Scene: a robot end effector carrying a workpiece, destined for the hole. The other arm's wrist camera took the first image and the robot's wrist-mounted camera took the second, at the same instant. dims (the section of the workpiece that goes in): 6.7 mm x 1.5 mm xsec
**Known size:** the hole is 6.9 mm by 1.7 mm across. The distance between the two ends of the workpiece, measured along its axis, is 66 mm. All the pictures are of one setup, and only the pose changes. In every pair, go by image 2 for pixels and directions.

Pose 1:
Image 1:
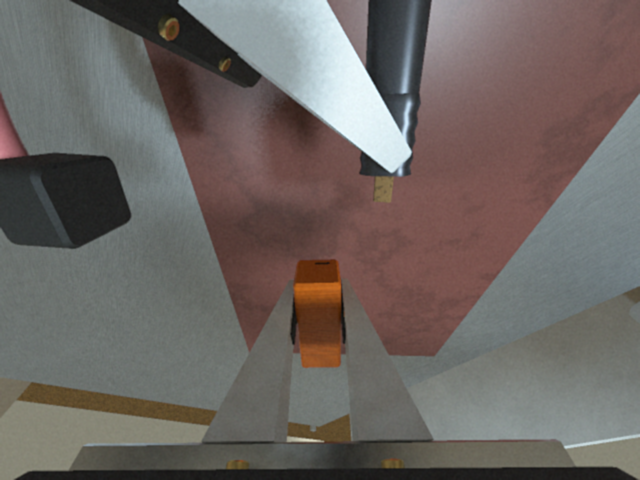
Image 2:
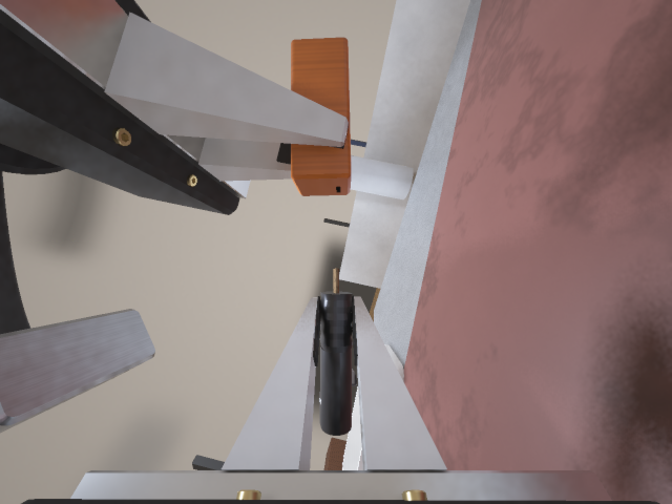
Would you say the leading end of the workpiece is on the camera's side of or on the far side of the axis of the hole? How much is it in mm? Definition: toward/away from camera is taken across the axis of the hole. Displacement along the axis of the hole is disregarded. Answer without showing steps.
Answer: far side, 23.8 mm
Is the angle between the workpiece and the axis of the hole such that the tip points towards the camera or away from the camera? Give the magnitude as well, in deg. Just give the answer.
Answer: 0°
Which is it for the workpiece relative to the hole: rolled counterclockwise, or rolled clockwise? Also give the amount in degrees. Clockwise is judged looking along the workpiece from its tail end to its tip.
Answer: clockwise, 14°
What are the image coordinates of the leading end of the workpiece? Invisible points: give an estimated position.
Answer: (336, 268)
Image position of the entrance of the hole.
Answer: (338, 189)
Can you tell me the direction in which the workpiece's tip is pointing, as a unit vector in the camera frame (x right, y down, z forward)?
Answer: [0.00, -1.00, 0.10]

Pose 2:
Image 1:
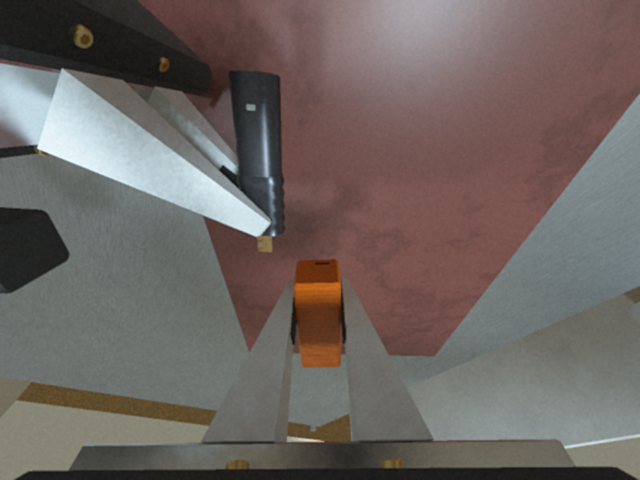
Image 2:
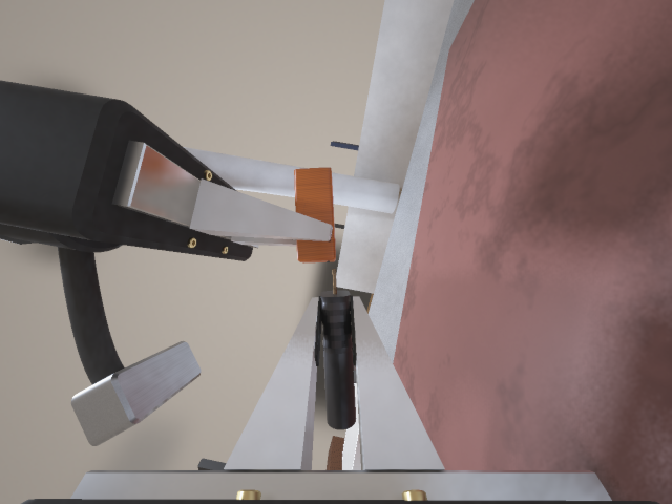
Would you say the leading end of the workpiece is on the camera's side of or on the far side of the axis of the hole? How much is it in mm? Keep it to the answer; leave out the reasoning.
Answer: camera's side, 26.0 mm
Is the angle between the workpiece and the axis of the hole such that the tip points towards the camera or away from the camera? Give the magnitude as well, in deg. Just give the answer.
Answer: towards, 5°
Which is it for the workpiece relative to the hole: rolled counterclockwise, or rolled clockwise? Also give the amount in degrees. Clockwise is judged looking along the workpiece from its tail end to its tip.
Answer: clockwise, 3°
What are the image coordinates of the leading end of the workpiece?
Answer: (334, 269)
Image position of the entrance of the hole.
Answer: (328, 261)
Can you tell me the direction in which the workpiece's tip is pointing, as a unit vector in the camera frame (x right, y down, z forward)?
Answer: [-0.05, -1.00, 0.00]

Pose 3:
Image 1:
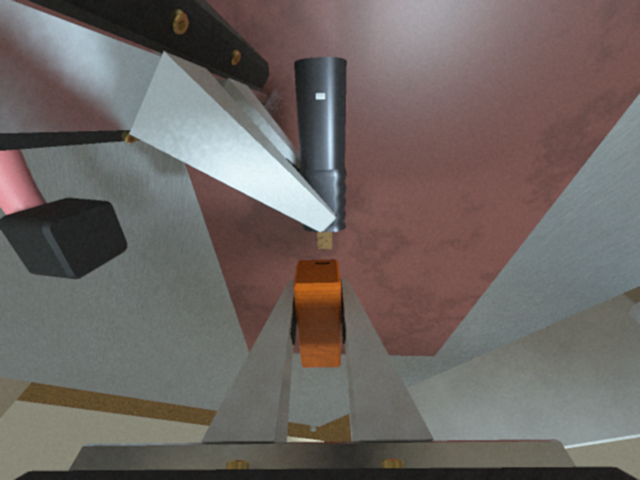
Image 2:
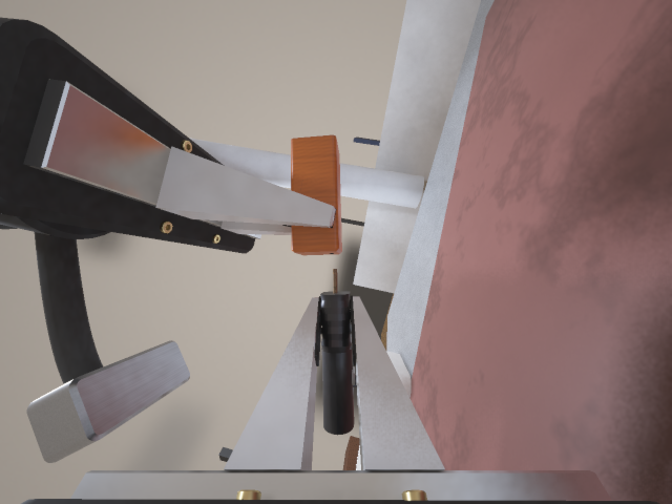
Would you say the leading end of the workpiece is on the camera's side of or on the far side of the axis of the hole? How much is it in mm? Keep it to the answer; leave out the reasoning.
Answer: far side, 1.0 mm
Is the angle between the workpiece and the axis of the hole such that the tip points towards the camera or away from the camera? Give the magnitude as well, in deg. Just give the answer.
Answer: 0°
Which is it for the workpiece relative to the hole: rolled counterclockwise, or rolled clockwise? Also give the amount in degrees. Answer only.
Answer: clockwise, 1°
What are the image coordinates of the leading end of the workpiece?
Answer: (335, 268)
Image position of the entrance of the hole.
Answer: (331, 253)
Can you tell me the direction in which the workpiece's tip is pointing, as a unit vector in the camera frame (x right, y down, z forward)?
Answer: [-0.03, -1.00, 0.08]

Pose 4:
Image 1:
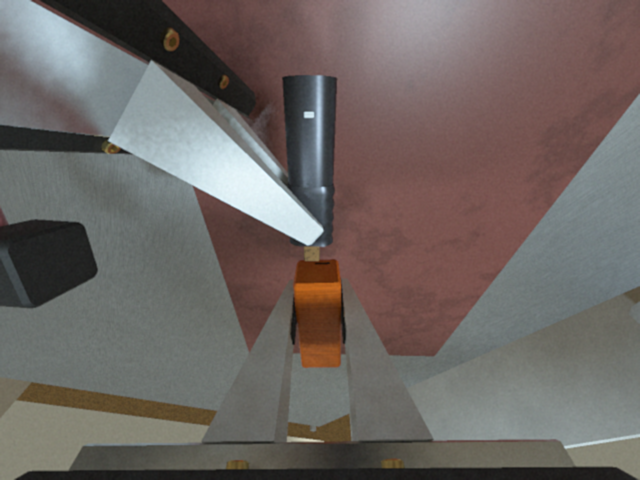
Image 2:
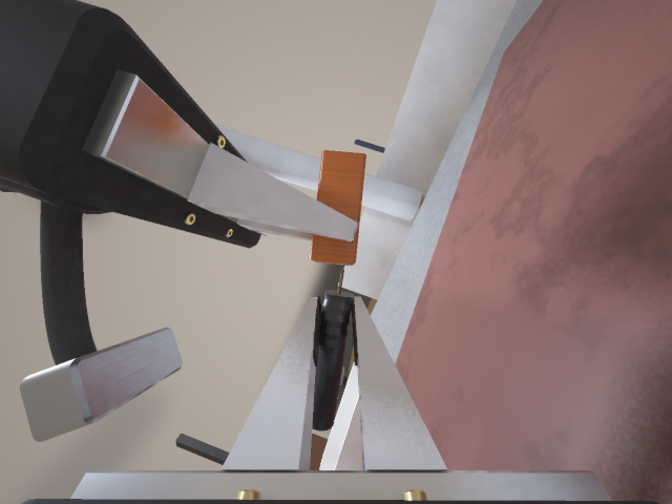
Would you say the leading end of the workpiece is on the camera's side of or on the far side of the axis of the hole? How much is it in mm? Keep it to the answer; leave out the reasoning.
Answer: camera's side, 4.6 mm
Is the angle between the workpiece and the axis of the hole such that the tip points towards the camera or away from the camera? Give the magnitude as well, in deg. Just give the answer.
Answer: towards, 3°
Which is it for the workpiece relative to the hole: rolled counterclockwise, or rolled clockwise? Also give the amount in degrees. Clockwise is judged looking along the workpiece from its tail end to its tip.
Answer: 0°
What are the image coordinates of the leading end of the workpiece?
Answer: (343, 269)
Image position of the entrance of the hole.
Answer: (345, 264)
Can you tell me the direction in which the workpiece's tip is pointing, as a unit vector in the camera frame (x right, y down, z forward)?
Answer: [0.16, -0.99, 0.04]
